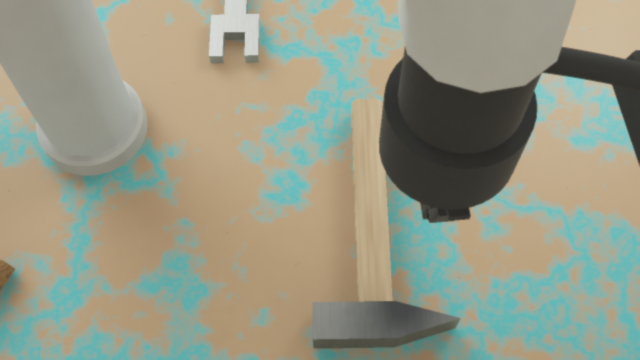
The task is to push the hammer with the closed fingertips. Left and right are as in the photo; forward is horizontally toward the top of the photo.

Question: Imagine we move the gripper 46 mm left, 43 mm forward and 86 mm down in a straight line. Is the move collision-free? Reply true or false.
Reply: false
